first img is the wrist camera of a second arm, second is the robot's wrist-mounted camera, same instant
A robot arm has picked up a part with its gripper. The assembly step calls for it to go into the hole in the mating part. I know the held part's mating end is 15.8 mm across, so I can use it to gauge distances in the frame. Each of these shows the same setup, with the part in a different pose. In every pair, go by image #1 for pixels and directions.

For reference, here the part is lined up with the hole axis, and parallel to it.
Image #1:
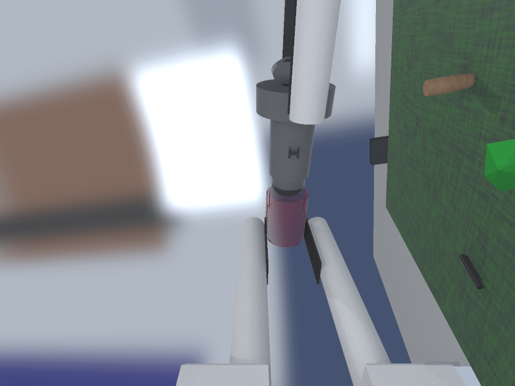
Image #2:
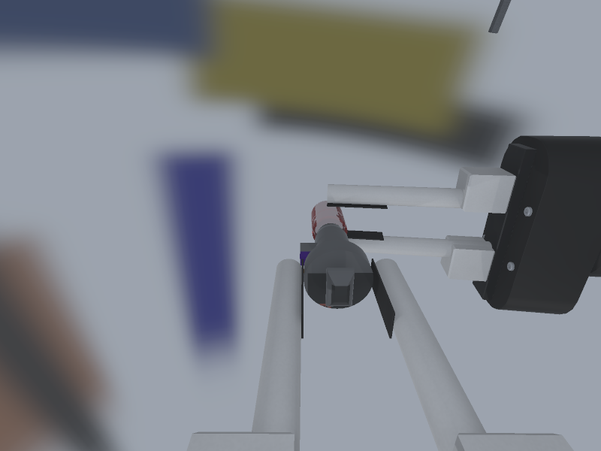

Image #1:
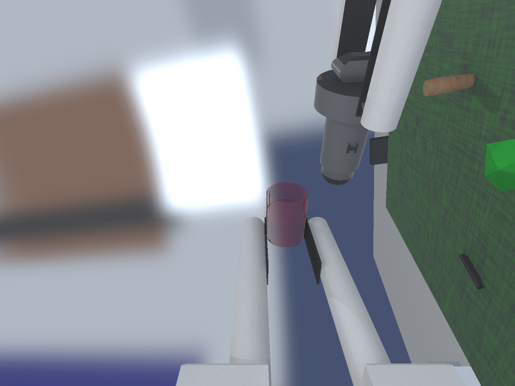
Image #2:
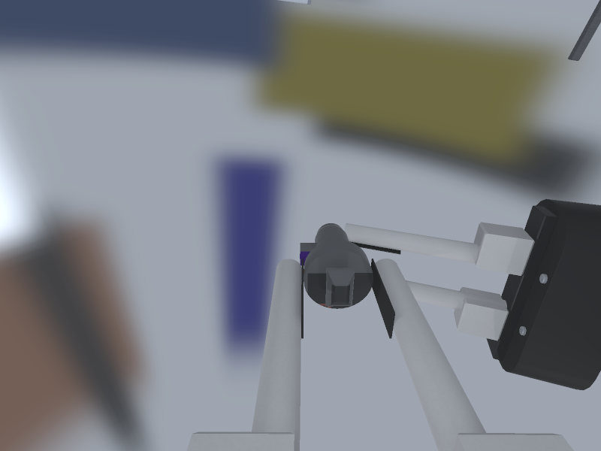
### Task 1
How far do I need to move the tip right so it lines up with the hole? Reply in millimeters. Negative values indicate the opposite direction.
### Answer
-23

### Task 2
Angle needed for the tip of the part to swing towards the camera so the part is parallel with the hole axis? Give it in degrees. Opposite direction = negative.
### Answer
10
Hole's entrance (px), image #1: (287, 192)
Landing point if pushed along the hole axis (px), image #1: (334, 183)
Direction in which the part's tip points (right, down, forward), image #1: [0.03, 0.73, 0.68]
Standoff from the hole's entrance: 4 mm

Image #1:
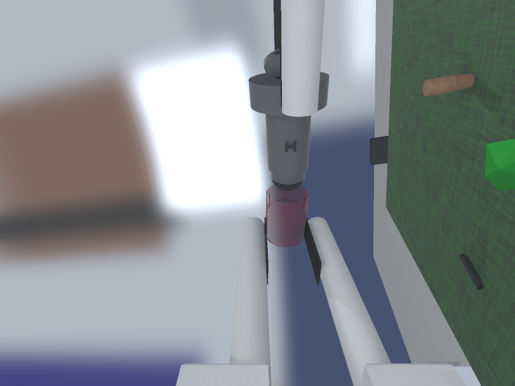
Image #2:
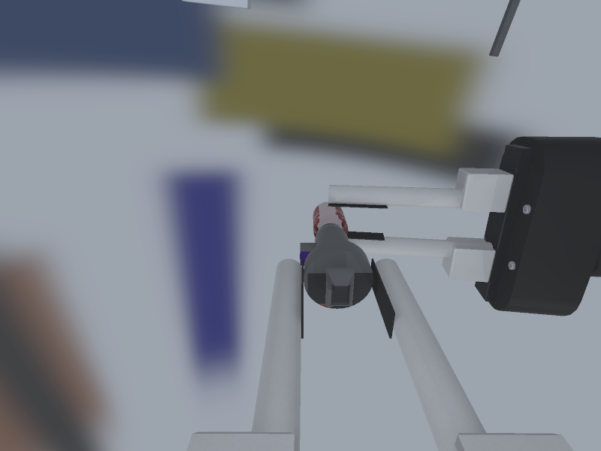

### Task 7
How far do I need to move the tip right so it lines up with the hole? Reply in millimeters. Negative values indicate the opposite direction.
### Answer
0

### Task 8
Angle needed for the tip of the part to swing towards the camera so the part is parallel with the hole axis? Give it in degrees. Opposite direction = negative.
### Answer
1
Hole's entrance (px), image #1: (287, 192)
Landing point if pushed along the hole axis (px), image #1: (287, 191)
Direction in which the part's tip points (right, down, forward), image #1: [0.06, 0.83, 0.55]
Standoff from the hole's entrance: 5 mm
